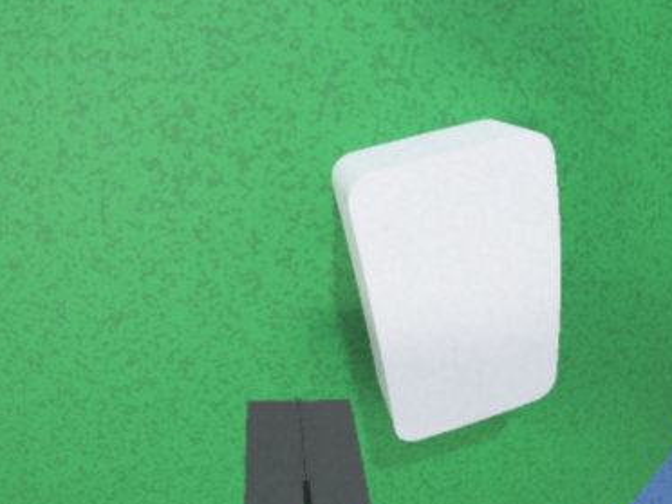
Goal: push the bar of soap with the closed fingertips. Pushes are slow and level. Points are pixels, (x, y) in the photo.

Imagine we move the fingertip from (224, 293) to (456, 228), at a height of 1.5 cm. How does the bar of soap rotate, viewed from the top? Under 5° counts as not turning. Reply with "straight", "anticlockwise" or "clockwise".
clockwise
